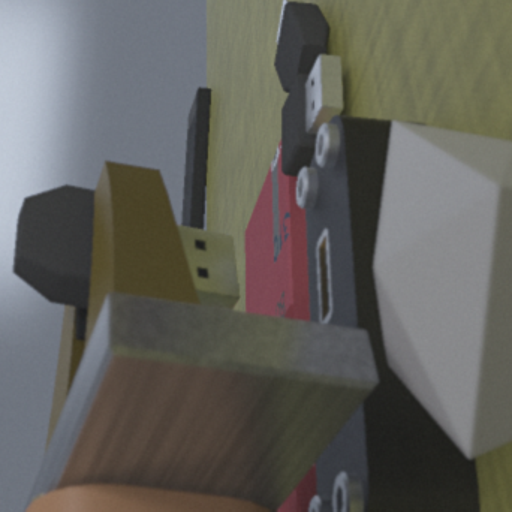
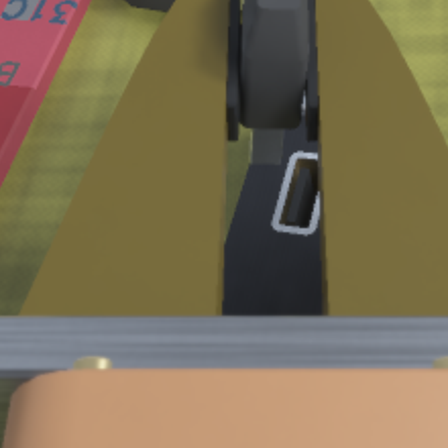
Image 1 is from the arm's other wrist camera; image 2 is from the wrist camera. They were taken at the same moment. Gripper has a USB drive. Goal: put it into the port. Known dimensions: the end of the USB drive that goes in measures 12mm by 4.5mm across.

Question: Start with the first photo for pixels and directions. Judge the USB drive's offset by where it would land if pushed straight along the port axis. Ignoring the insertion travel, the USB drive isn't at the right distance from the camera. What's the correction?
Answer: Bring it closer to the camera.
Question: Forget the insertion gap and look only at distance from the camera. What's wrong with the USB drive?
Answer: Too far from the camera.
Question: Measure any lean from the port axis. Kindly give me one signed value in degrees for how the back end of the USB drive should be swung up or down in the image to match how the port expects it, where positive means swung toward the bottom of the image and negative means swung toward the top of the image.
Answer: +4.8°
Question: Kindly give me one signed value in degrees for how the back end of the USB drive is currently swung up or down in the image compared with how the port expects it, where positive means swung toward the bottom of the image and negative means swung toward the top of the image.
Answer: -4.8°
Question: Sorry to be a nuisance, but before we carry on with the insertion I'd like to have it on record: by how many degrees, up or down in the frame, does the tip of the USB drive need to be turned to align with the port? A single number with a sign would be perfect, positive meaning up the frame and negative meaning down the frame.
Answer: +4.8°
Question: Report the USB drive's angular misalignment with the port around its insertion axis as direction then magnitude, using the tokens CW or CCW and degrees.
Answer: CCW 14.1
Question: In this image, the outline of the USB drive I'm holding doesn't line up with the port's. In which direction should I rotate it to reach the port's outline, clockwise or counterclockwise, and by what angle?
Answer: Clockwise, 14.1°.
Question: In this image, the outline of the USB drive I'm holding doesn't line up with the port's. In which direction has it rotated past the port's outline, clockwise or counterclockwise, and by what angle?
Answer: Counterclockwise, 14.1°.
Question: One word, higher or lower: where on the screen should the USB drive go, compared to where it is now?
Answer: higher
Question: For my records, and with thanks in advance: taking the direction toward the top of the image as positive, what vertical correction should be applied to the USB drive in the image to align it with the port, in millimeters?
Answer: +1 mm
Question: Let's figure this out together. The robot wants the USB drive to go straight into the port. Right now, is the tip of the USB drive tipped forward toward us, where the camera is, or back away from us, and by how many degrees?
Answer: Back away from us, 11.5 degrees.
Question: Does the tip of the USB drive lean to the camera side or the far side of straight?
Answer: It leans to the far side, by 11.5°.
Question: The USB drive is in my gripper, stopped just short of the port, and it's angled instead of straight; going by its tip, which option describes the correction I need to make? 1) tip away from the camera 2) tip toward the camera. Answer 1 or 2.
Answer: 2
